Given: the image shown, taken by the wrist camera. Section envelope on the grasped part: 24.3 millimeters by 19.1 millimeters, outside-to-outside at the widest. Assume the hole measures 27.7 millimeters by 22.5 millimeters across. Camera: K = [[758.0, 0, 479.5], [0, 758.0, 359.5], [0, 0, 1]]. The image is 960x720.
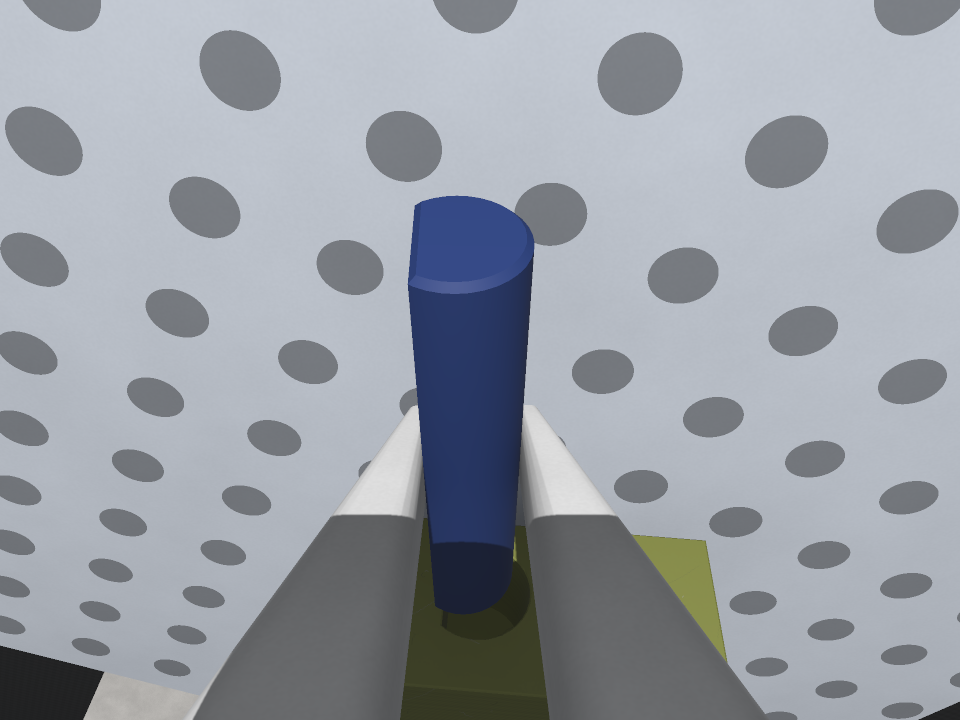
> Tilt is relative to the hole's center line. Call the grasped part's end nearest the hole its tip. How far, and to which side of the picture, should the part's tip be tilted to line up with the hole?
2° to the left
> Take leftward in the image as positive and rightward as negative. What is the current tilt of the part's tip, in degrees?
-2°
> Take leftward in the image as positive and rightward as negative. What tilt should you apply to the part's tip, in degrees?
2°
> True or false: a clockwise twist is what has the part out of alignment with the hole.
False
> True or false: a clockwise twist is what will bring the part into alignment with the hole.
True
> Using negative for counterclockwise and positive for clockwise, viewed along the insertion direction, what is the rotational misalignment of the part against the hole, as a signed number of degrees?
-4°
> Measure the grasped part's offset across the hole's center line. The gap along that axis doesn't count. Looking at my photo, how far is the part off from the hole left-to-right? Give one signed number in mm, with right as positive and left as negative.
-4.0 mm
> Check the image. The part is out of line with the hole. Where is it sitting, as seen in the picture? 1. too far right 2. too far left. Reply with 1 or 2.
2
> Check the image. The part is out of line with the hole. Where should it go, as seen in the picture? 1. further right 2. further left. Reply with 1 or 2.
1
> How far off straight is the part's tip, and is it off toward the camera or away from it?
3°, away from the camera
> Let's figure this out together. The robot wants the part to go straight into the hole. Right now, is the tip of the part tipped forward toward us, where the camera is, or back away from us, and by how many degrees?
Back away from us, 3 degrees.
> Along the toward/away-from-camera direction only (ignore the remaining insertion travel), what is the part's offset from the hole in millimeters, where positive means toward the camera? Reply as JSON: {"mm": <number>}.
{"mm": 2.6}
